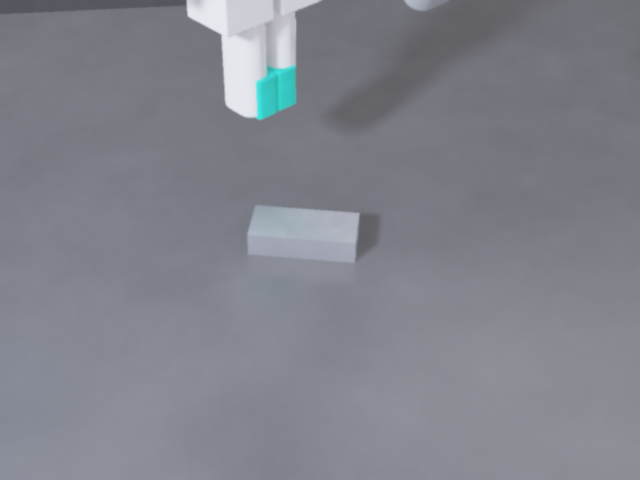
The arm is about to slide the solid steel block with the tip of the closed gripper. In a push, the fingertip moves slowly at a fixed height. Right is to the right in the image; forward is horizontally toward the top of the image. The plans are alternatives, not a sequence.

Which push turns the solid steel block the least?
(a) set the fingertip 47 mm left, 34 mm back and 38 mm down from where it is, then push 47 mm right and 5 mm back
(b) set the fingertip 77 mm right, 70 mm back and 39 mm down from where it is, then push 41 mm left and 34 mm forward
(a)

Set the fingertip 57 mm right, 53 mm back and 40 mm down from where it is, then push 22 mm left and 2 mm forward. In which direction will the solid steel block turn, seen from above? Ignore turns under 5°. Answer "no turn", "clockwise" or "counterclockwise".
clockwise

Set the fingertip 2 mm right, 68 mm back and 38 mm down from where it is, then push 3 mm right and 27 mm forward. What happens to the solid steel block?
It slides, and turns clockwise by about 50° (seen from above).

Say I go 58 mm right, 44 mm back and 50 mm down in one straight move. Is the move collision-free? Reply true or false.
false

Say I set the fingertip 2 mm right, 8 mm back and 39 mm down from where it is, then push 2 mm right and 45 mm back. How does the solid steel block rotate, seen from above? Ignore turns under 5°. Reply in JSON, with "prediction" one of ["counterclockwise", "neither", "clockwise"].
{"prediction": "counterclockwise"}

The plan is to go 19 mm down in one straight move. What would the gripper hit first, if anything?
Nothing

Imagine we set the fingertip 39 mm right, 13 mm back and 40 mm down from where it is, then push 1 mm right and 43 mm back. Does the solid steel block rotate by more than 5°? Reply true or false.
true

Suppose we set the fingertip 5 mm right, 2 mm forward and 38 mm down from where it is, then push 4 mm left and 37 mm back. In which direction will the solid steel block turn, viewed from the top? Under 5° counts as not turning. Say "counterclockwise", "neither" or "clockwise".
counterclockwise

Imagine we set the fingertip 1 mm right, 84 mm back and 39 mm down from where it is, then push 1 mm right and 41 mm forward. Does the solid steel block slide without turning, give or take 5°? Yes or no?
No

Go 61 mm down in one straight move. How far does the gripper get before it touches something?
About 45 mm
